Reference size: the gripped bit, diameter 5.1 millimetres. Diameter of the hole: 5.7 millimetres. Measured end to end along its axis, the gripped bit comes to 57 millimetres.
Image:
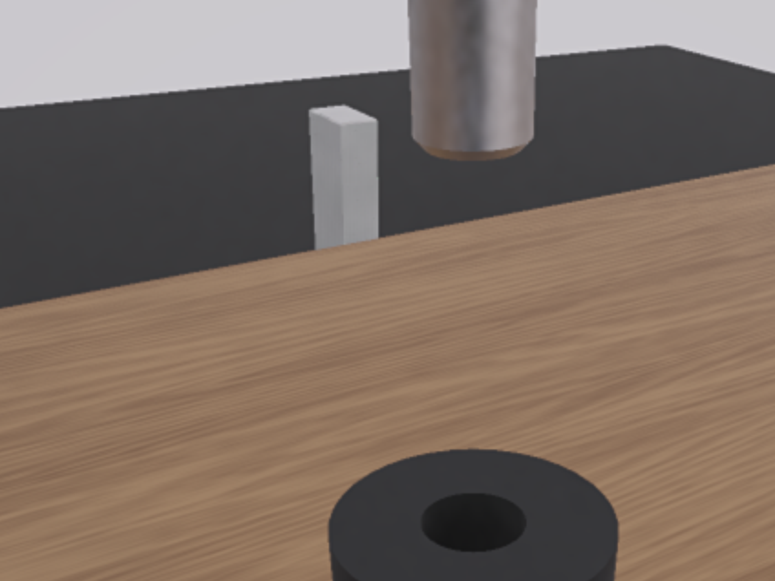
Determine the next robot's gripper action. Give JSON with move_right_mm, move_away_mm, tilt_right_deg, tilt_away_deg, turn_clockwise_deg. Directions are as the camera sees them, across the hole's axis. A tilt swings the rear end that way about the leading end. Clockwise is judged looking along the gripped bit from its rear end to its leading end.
{"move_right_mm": 0.0, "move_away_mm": -0.1, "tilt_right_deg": 0, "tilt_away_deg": 0, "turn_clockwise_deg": 0}
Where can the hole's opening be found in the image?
(473, 521)
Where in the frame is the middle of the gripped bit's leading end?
(473, 147)
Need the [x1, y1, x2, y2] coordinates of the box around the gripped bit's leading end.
[425, 135, 520, 160]
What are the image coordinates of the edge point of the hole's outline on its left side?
(420, 521)
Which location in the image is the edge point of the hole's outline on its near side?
(473, 552)
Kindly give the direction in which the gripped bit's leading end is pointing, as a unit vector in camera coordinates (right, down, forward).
[0.01, 0.82, 0.58]
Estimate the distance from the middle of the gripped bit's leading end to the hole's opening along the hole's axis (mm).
19.2
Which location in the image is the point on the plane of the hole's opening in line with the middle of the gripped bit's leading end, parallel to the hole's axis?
(473, 520)
